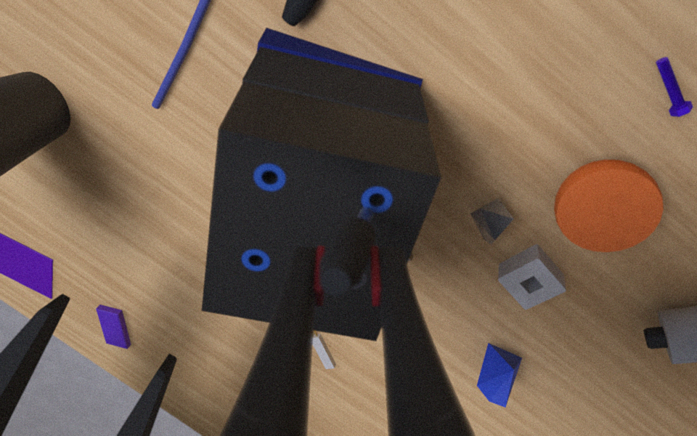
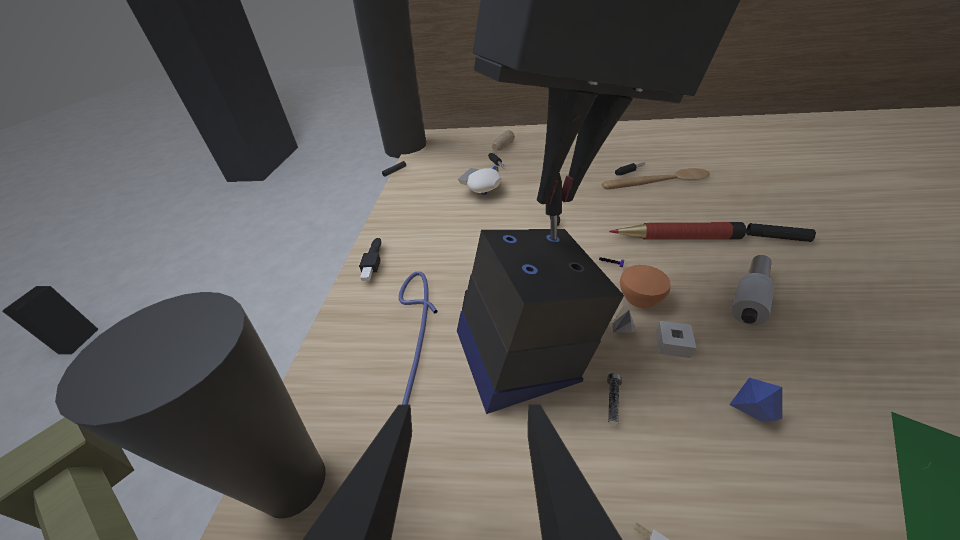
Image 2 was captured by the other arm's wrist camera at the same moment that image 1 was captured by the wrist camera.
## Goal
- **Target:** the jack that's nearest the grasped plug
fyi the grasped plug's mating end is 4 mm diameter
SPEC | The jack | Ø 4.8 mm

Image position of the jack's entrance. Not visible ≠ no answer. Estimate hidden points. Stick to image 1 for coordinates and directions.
[376, 199]
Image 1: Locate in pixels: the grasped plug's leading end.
[366, 212]
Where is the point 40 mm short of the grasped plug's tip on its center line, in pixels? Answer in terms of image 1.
[339, 271]
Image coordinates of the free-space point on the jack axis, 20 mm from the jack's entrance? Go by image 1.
[379, 242]
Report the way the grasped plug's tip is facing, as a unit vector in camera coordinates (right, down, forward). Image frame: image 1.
[0.18, -0.33, 0.93]
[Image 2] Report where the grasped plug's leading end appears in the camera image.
[553, 239]
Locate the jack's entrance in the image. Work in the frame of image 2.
[552, 238]
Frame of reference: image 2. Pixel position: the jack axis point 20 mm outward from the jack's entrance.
[562, 211]
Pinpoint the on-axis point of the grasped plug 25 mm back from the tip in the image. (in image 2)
[553, 202]
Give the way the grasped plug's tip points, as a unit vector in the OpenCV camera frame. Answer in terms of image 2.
[0.10, 0.88, 0.47]
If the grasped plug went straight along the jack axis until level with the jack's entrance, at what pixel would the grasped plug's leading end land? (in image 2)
[552, 241]
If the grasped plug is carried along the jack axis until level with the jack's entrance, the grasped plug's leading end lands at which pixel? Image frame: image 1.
[366, 209]
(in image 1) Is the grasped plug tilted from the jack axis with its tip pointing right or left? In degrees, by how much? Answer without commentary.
Right, 9°
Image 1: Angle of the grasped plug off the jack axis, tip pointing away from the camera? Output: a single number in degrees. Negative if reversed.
+16
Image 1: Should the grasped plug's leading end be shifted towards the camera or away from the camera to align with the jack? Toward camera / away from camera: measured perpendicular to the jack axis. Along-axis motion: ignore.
Towards
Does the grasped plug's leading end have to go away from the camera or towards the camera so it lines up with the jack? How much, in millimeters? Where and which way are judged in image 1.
Towards, 3.2 mm
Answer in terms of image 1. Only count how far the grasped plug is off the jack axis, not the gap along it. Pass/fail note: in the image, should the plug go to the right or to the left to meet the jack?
To the right
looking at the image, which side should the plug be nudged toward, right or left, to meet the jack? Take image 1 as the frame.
right
